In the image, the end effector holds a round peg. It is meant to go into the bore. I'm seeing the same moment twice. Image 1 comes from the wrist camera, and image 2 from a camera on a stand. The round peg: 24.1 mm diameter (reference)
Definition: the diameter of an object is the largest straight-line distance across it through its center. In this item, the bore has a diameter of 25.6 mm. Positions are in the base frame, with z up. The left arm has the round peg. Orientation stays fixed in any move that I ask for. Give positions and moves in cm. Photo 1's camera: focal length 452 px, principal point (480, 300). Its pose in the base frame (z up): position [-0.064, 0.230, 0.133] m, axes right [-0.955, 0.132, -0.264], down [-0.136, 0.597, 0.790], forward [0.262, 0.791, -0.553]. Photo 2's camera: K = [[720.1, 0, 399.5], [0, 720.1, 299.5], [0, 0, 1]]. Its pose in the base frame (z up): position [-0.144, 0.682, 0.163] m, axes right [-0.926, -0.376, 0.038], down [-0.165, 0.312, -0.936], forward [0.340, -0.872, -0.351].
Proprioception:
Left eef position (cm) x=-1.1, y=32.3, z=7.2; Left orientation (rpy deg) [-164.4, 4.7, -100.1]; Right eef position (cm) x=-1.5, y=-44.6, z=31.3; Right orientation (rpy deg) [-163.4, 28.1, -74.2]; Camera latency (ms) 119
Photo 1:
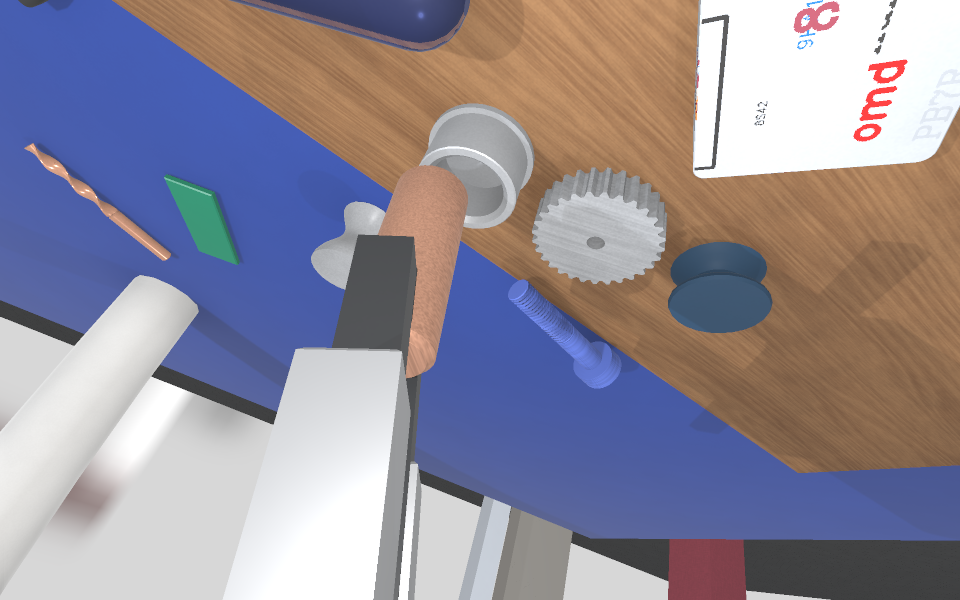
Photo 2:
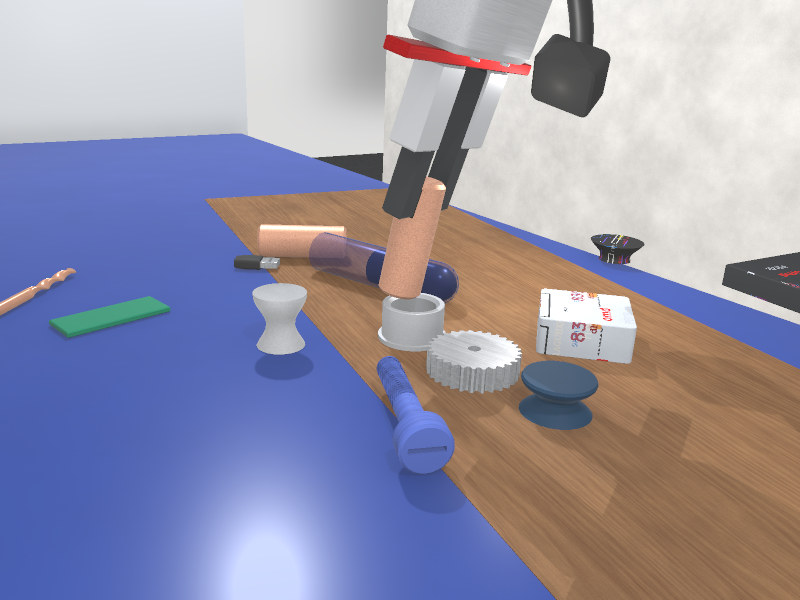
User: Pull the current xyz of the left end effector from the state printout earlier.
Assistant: x=-1.1, y=32.3, z=7.2
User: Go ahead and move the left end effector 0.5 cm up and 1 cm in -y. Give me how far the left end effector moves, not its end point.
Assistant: x=0.0, y=-1.0, z=0.5
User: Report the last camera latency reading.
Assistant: 119 ms
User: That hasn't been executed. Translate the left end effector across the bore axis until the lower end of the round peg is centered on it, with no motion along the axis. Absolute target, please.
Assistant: x=-2.1, y=32.5, z=7.2
